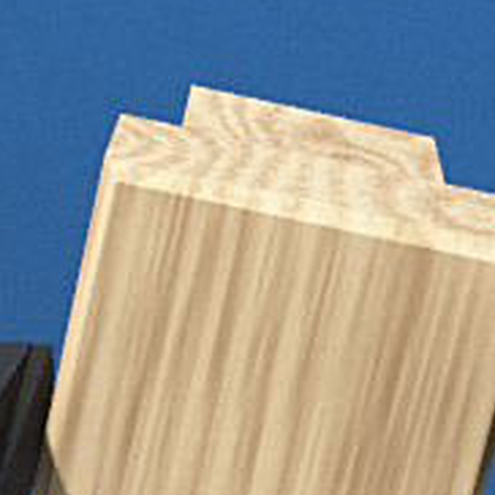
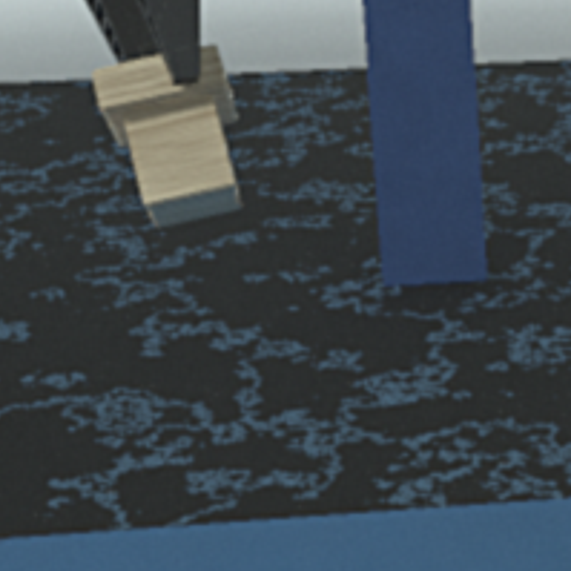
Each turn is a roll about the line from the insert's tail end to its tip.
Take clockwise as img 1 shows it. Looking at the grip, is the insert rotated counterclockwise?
no
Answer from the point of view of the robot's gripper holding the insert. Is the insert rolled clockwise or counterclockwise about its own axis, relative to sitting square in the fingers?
clockwise
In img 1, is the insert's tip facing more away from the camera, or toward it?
away
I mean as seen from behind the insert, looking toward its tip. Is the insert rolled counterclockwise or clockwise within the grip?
clockwise
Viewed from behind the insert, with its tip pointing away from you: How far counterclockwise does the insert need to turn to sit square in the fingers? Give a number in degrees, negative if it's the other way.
13
